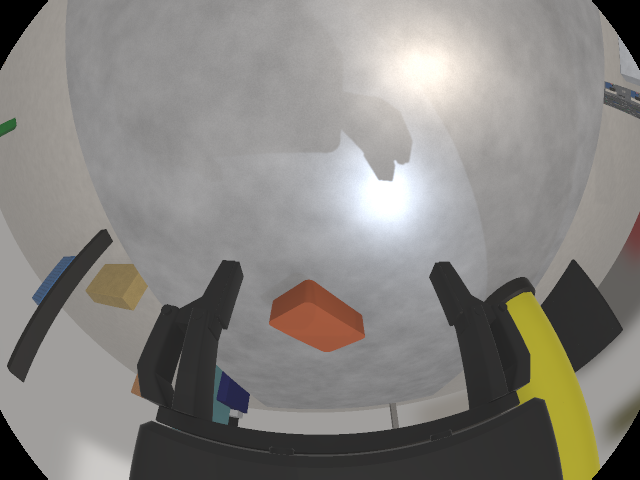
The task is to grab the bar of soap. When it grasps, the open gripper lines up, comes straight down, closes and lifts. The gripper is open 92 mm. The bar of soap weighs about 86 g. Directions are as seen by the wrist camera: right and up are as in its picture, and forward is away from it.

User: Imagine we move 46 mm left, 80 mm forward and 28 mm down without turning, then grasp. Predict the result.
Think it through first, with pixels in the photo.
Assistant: Open fingertips: (224, 287) and (331, 291)
Their height above the table: 11 mm
Way in: clear.
The fingers overlap it by 13 mm from their tips.
They only catch its edge, so the first finger pushes it aside.
Answer: A finger catches its edge, and pushes it aside.
